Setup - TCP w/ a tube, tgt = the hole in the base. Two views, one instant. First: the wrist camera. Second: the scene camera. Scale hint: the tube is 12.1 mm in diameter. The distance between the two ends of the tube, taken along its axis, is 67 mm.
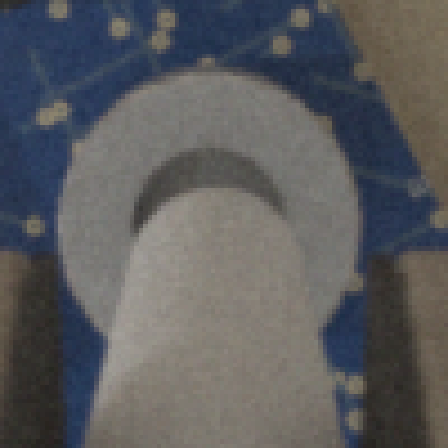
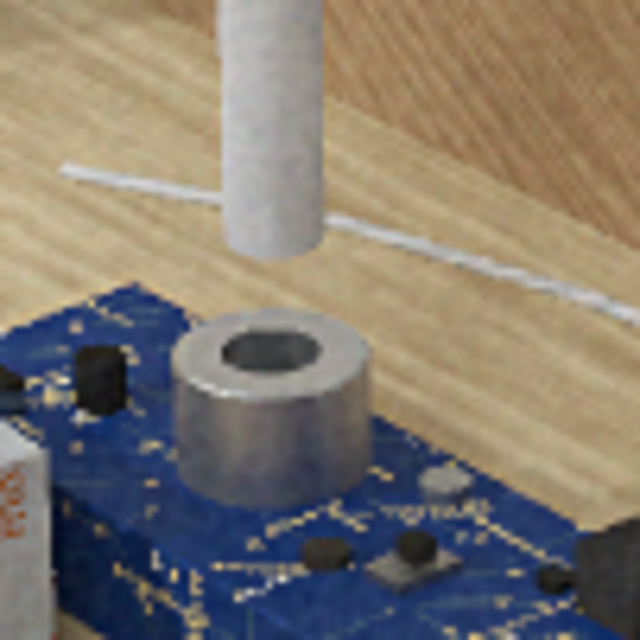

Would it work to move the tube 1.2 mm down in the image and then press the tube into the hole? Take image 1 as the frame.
No. That move goes the wrong way. Swing the tube's tail end 3 degrees up in the image, pivoting on its leading end. Move the tube 1.2 mm up in the image. Then guide it straight in.
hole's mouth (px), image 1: (209, 225)
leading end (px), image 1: (216, 274)
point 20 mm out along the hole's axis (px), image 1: (209, 266)
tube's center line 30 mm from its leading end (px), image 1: (215, 398)
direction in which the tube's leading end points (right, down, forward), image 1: [0.00, 0.01, 1.00]
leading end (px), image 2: (274, 234)
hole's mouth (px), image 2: (271, 351)
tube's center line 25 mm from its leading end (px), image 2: (271, 44)
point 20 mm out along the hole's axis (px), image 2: (267, 199)
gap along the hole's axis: 15.9 mm
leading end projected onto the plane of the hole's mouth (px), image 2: (276, 355)
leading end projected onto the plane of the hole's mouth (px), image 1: (215, 240)
